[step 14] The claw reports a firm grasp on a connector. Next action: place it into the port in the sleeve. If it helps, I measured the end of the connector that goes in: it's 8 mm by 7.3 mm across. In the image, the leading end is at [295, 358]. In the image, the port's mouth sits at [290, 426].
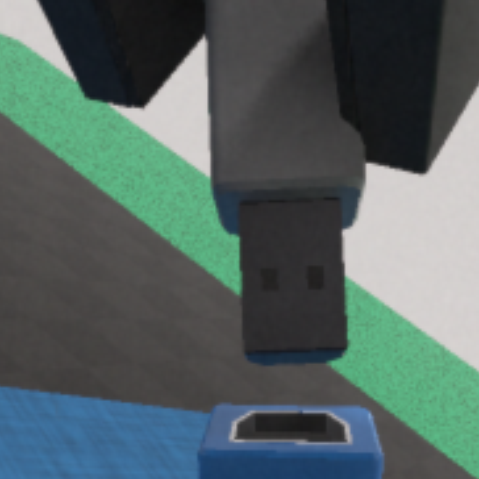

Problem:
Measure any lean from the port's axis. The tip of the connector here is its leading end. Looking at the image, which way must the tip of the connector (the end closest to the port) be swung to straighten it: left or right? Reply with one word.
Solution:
left

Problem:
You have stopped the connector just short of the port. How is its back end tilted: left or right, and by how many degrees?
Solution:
Left, 4°

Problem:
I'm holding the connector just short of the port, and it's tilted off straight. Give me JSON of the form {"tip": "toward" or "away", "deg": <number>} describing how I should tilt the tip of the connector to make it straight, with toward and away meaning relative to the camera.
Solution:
{"tip": "away", "deg": 21}

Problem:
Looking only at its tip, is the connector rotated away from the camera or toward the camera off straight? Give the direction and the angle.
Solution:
Toward the camera, 21°

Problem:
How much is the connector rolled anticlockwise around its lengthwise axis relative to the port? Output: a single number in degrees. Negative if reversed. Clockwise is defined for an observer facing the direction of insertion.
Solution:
1
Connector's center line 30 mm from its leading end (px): [279, 2]
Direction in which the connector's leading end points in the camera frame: [0.04, 0.99, -0.10]
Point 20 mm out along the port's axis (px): [295, 175]
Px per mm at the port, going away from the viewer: 3.6
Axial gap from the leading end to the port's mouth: 5.7 mm
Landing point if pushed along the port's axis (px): [294, 426]
